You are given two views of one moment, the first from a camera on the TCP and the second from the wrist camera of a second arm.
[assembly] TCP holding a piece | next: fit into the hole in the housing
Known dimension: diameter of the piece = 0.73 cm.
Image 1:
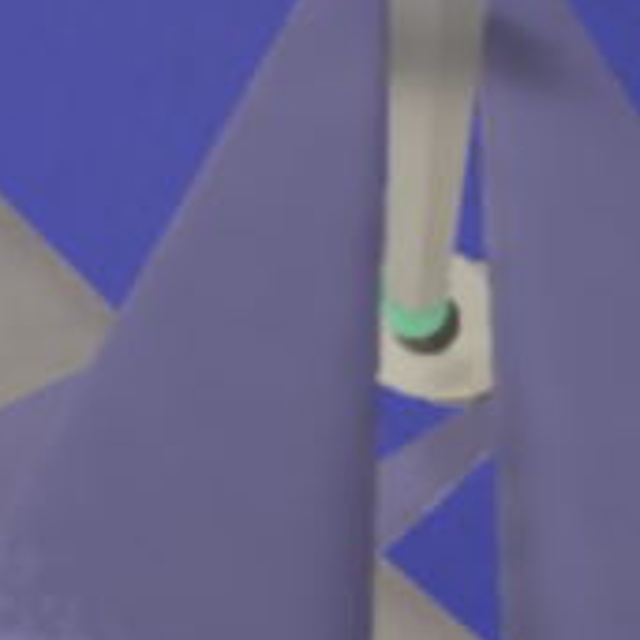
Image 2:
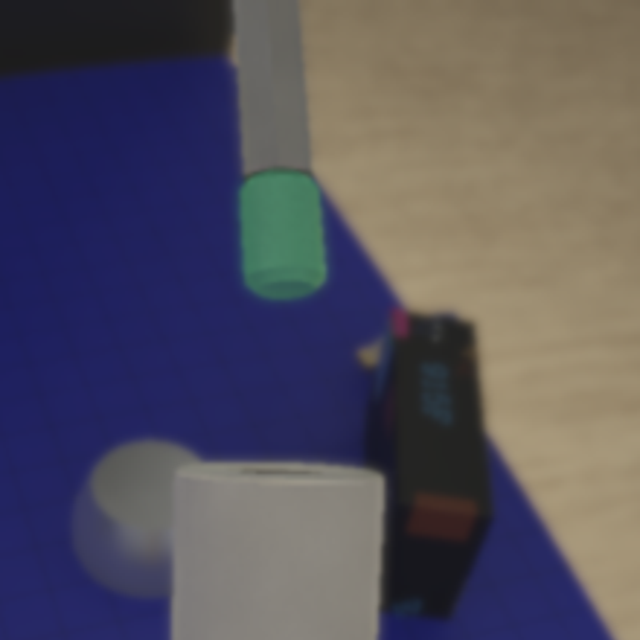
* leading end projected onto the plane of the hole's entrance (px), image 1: [436, 317]
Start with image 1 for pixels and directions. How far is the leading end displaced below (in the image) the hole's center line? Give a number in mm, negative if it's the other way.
-0.6
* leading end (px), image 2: [285, 290]
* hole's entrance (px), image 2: [279, 469]
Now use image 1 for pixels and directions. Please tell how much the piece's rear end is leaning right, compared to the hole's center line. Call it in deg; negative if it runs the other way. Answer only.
10
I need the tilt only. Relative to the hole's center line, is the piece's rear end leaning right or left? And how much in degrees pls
10° right
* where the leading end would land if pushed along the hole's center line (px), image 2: [280, 468]
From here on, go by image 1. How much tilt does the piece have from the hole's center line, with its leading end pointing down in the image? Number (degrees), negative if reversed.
12
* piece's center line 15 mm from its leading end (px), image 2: [275, 141]
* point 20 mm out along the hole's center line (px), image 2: [285, 247]
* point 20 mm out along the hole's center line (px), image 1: [398, 312]
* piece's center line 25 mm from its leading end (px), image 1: [419, 243]
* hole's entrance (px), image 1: [426, 321]
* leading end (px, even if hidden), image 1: [415, 309]
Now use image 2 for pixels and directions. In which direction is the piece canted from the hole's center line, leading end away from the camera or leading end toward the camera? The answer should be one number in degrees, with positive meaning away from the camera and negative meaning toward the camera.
-15
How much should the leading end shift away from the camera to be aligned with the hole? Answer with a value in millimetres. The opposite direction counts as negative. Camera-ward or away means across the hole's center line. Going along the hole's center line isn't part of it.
-1.4
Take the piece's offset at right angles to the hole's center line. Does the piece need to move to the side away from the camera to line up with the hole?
No
